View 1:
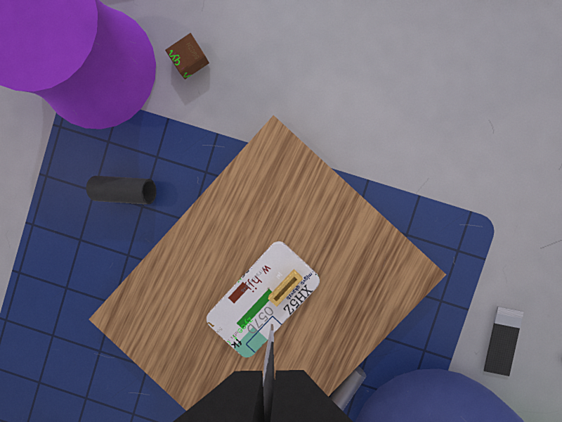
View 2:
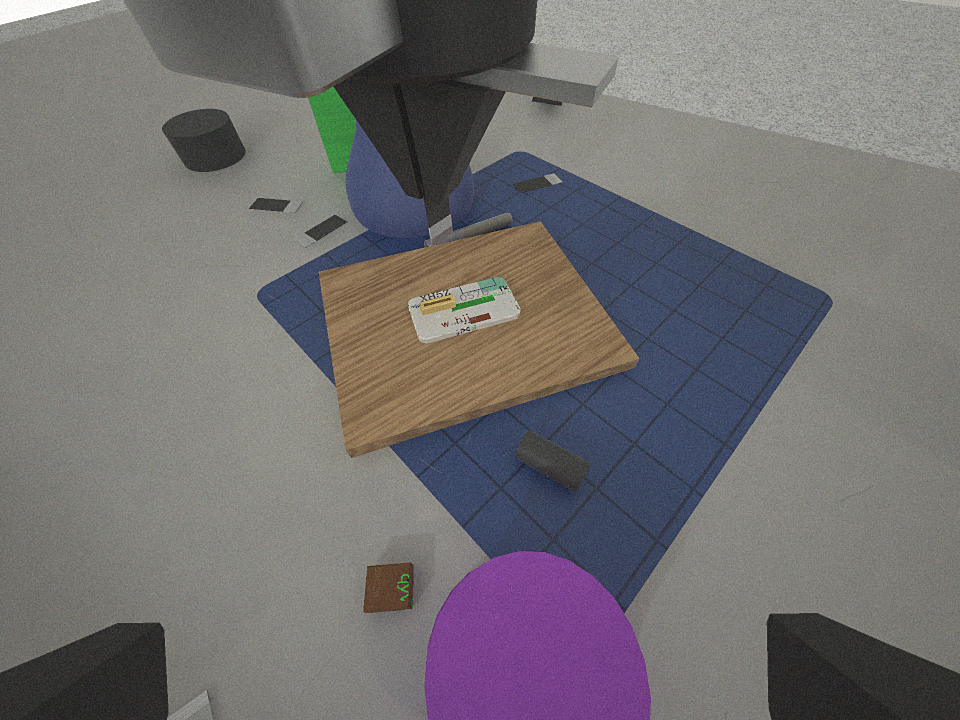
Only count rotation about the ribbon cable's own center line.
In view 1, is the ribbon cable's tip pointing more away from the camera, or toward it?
away
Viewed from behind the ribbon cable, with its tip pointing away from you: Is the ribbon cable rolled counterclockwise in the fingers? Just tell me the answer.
no
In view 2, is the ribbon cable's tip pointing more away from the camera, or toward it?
away
